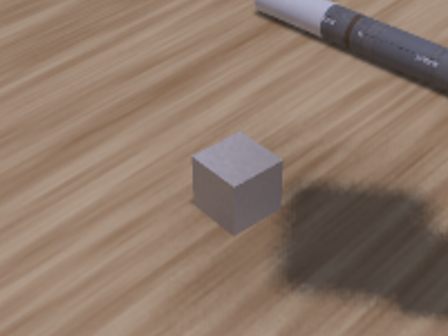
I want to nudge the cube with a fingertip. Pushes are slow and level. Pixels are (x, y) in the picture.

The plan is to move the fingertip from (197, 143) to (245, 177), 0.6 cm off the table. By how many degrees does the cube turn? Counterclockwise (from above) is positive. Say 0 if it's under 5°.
-50
